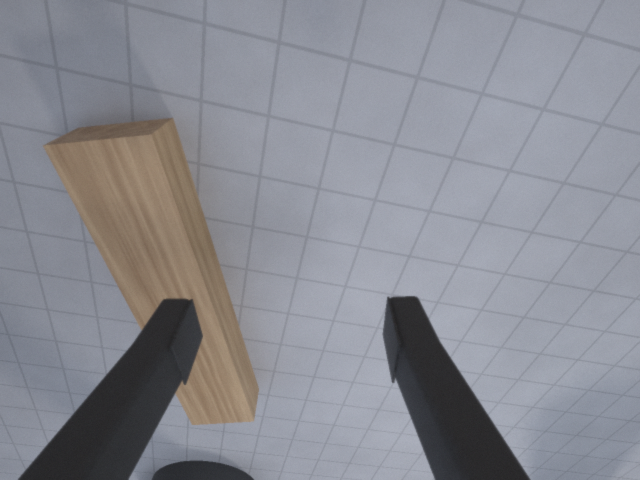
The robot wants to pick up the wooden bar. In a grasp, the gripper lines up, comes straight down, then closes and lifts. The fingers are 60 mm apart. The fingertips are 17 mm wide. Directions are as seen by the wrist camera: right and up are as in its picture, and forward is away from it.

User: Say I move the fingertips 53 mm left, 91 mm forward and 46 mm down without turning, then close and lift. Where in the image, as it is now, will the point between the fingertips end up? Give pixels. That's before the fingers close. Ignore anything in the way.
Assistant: [212, 361]

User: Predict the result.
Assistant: It's held firmly, and lifts cleanly.

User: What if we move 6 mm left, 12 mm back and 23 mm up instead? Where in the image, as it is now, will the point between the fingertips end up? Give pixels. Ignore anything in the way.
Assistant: [265, 248]

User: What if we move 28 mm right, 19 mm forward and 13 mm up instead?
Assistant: [369, 271]

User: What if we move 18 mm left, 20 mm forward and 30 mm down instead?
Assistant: [247, 385]
